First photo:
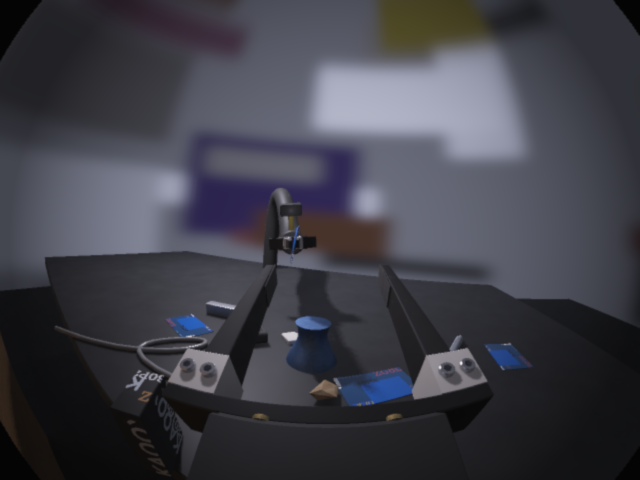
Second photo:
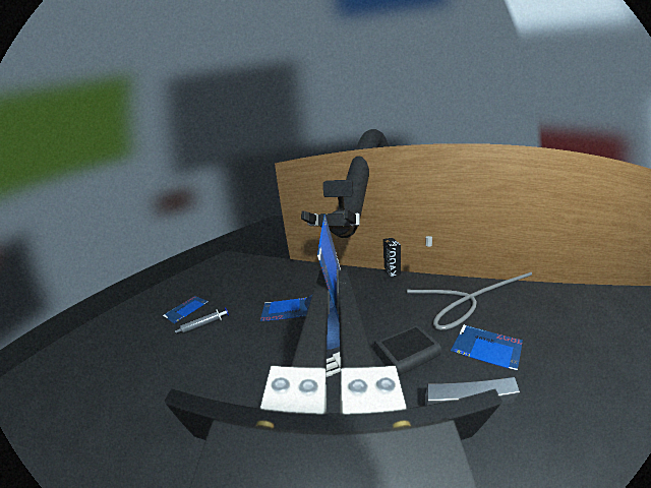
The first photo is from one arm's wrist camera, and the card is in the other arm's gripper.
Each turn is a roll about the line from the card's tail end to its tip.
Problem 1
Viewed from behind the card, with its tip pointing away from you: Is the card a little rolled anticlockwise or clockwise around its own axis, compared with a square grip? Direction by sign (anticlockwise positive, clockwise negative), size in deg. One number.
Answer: +15
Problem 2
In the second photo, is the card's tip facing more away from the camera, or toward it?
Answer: Away
